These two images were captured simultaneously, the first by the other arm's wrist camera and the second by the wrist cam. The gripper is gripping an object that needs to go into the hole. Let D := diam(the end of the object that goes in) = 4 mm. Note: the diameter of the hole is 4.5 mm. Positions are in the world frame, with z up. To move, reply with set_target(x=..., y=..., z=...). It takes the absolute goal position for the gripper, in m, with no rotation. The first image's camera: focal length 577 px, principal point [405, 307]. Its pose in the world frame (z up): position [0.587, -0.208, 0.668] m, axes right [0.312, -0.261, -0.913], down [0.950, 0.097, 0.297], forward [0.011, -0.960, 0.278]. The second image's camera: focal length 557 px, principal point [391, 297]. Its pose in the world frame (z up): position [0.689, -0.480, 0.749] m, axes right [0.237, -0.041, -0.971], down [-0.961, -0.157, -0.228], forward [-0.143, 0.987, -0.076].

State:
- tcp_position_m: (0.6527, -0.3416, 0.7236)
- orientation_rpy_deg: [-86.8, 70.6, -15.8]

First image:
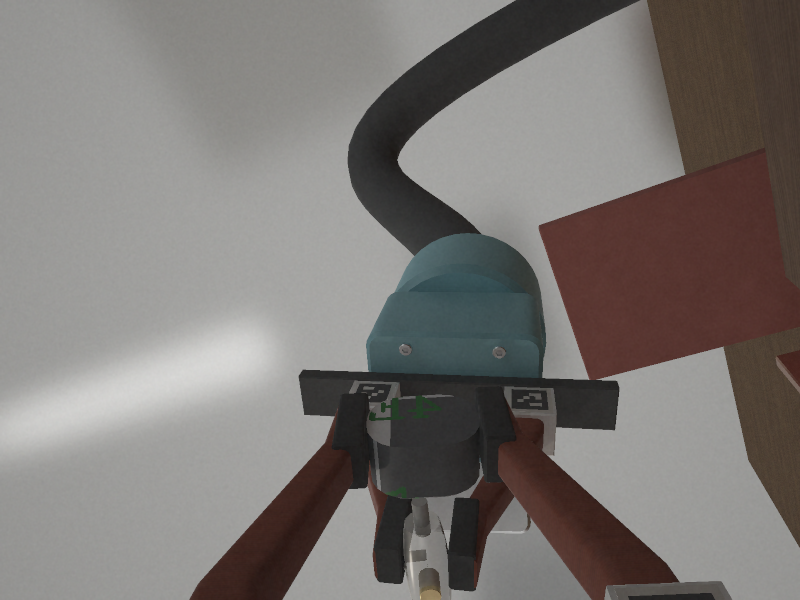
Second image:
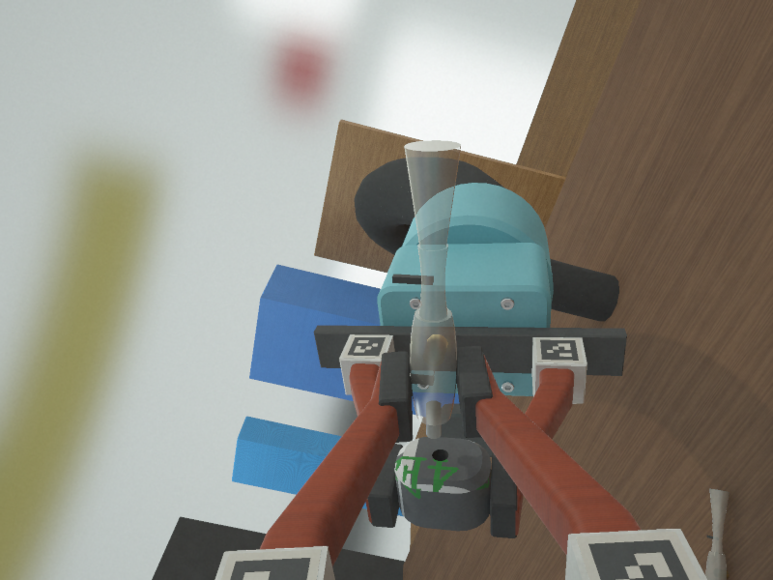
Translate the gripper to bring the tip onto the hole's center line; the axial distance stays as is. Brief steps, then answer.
Now at (0.6527, -0.3416, 0.7236)
Move by (0.0004, -0.0001, -0.0012)
x: 0.6527 + 0.0004 = 0.6531
y: -0.3416 - 0.0001 = -0.3417
z: 0.7236 - 0.0012 = 0.7224
Answer: set_target(x=0.6531, y=-0.3417, z=0.7224)
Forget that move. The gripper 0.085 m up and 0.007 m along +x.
set_target(x=0.6597, y=-0.3416, z=0.8086)
